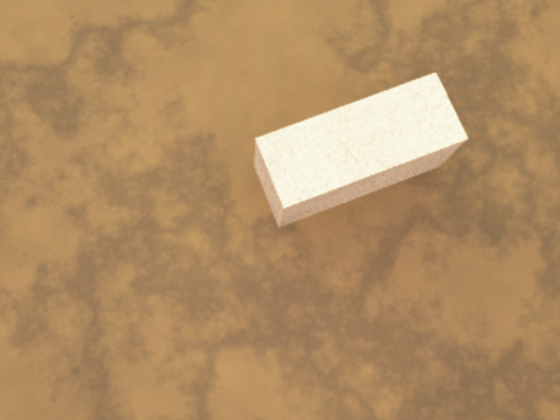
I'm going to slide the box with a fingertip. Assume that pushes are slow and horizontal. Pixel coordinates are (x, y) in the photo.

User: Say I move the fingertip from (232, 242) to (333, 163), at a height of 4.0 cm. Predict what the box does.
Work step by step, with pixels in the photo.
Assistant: In the photo, it goes mostly right.
The center of mass is at (353, 153). Projected to the push's height, it's at (359, 143).
The push's line passes through the center of mass.
Pushing right, through the center of mass, slides it with almost no turn.
Answer: It slides along with almost no turn.
